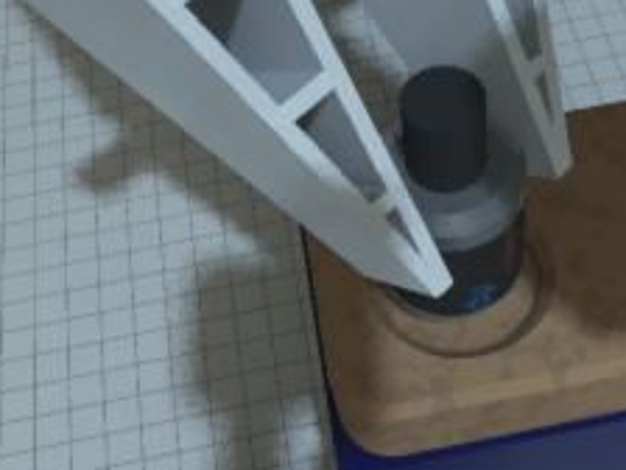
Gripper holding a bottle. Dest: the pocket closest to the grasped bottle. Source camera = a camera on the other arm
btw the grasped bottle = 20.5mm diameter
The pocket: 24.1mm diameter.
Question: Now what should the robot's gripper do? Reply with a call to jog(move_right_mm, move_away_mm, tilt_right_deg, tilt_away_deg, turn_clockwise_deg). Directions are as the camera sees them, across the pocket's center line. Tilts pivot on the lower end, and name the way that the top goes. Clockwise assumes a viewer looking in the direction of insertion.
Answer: jog(1.2, -0.4, 0, 0, 0)
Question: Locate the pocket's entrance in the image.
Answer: (460, 272)
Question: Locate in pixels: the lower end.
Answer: (452, 266)
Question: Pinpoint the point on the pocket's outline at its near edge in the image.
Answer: (464, 345)
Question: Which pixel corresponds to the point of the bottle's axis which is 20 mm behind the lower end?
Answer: (447, 188)
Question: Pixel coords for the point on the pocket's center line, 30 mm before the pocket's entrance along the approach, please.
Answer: (455, 148)
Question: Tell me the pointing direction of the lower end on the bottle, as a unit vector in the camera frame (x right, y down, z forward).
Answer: [0.06, 0.54, 0.84]
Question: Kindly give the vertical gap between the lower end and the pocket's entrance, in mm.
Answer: 1 mm
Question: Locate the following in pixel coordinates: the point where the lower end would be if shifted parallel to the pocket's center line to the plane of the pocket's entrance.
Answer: (452, 270)
